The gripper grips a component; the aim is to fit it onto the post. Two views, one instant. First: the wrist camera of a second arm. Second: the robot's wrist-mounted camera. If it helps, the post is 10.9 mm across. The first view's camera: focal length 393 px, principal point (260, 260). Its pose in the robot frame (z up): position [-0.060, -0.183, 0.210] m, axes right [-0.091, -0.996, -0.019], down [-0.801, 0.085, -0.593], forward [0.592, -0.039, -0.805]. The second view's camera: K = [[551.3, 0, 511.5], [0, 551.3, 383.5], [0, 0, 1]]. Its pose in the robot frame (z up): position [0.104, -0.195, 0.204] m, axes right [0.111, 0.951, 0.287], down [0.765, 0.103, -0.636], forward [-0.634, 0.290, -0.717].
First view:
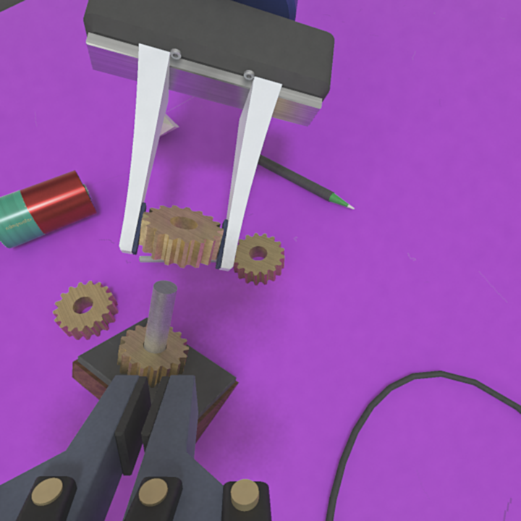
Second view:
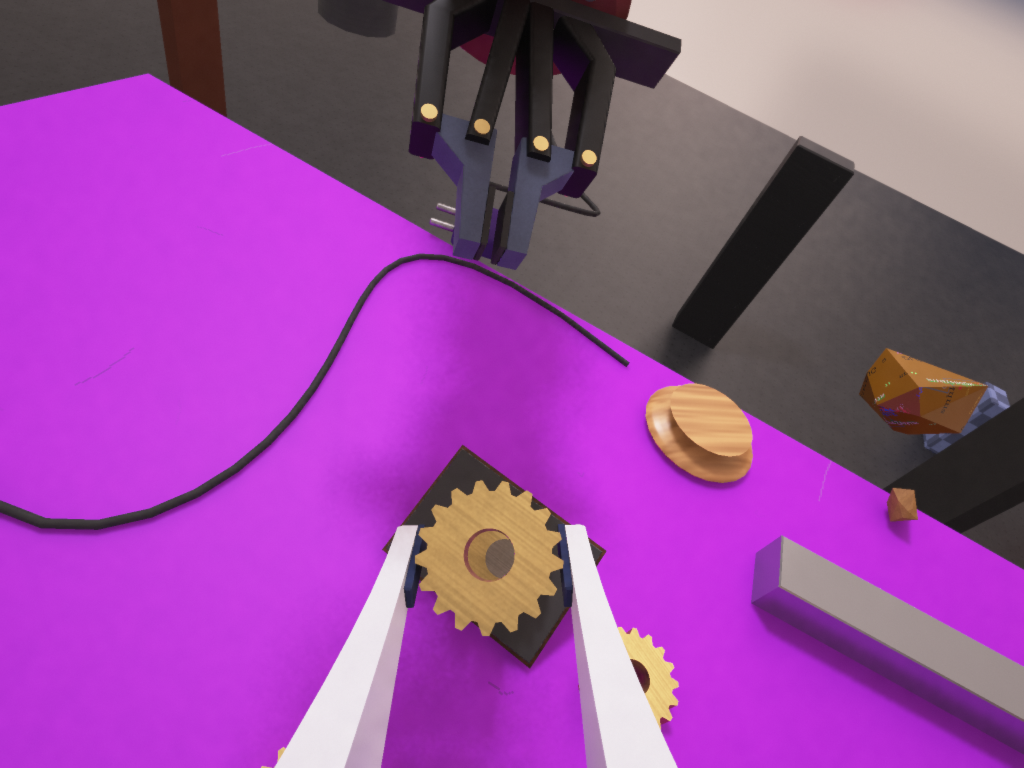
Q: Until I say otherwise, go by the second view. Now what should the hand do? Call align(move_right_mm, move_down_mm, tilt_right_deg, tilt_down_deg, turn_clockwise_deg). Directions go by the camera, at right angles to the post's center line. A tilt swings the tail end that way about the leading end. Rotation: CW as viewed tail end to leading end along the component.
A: align(2.8, 1.0, 0, 1, 0)

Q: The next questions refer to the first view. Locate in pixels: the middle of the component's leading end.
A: (179, 246)

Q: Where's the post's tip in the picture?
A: (165, 287)

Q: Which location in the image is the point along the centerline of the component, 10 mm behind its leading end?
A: (183, 226)

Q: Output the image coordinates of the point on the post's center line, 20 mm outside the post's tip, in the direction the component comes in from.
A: (172, 249)

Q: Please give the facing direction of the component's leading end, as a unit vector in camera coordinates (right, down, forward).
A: [-0.26, 0.84, 0.47]

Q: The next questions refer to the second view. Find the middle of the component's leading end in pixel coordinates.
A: (491, 555)

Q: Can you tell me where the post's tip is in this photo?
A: (504, 558)

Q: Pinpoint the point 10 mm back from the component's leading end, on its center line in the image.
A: (489, 554)

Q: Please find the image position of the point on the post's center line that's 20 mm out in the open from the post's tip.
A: (502, 559)

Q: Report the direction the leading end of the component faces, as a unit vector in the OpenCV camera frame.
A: [0.00, 0.30, 0.95]

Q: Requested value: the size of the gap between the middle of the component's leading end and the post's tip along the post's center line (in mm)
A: 23 mm

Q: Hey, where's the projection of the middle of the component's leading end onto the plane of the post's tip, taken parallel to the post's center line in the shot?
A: (494, 555)

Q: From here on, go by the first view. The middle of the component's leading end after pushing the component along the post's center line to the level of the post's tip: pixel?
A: (171, 289)

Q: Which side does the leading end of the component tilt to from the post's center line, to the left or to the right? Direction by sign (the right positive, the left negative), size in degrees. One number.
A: 0.0

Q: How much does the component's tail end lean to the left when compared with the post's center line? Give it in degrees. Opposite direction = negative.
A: 0.0
